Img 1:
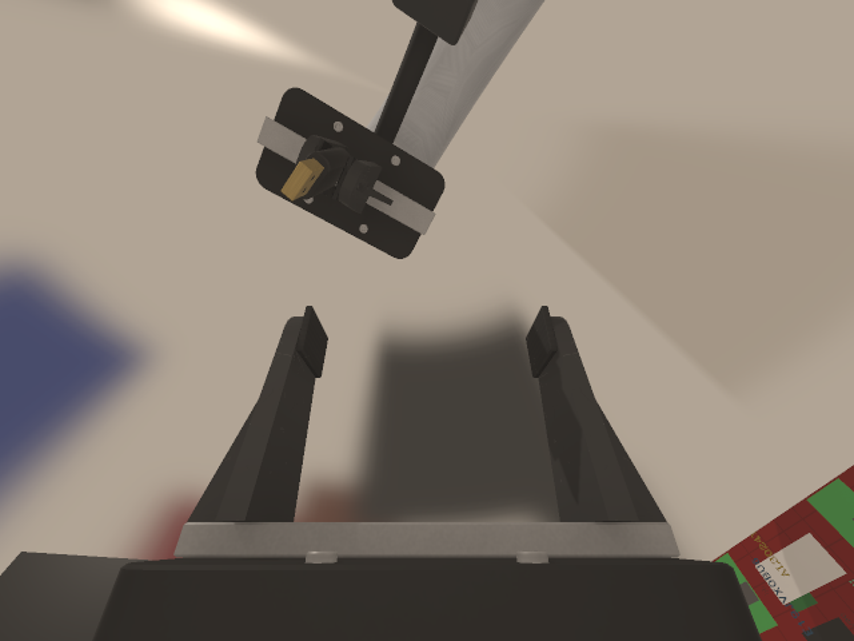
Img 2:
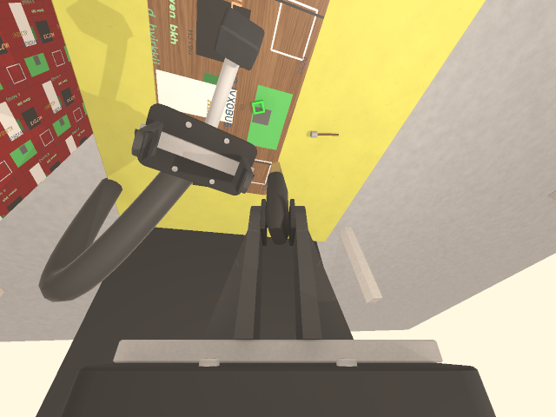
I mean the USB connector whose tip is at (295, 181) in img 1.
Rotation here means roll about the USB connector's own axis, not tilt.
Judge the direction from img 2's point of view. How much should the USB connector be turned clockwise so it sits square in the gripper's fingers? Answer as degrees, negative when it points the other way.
14.2
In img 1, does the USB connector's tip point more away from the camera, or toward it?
Toward
